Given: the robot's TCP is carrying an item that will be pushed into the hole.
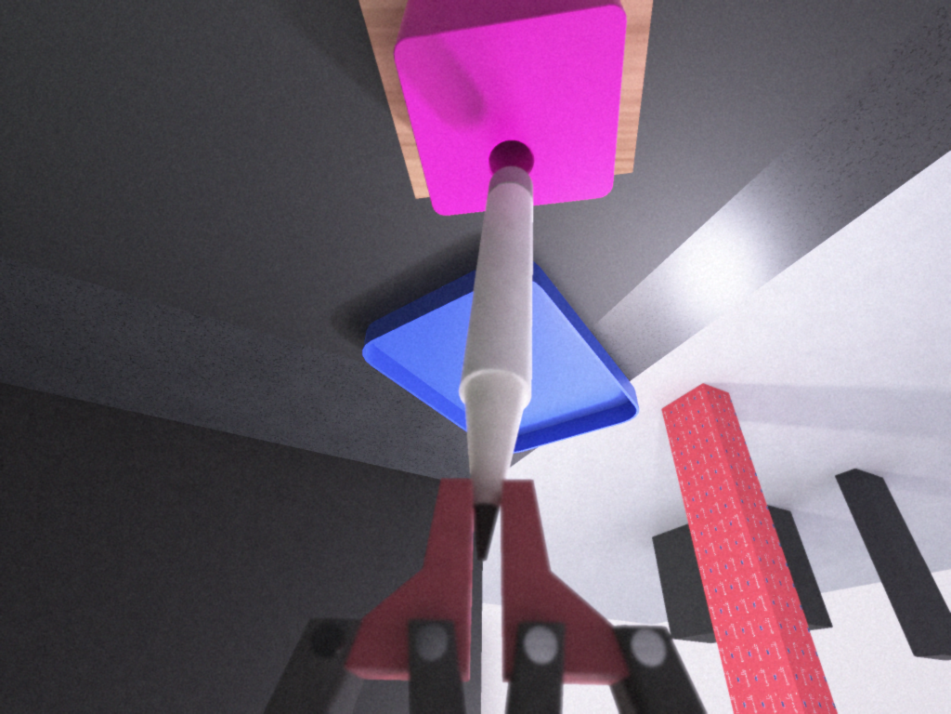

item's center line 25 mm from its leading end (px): [508, 221]
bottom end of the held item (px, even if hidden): [510, 187]
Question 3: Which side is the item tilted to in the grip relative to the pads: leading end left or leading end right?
right
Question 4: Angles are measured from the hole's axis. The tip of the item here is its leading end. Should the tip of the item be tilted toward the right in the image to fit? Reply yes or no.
no
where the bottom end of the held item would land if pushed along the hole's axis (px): [510, 167]
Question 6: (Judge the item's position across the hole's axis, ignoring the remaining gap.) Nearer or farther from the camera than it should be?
farther
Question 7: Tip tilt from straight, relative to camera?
8° away from the camera.
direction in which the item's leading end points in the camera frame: [0.09, -0.71, 0.70]
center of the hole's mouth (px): [510, 161]
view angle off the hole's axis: 31°
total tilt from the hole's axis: 9°
